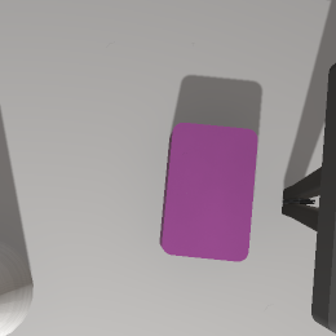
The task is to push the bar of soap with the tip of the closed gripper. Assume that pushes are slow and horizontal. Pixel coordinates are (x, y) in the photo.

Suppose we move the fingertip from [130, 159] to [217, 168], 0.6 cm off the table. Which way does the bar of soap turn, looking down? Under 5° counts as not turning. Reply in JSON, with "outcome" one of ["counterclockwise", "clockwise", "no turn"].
{"outcome": "clockwise"}
